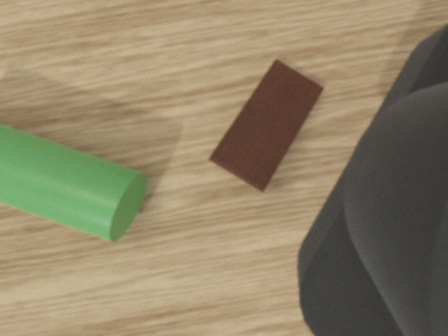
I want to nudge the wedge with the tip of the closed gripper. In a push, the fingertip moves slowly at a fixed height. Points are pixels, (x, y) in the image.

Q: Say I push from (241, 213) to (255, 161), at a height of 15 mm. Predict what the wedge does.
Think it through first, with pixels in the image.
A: In the image, it goes mostly up.
The center of mass is at (262, 135).
The push's line passes through the center of mass.
Pushing up, through the center of mass, slides it with almost no turn.
Answer: It slides along with almost no turn.
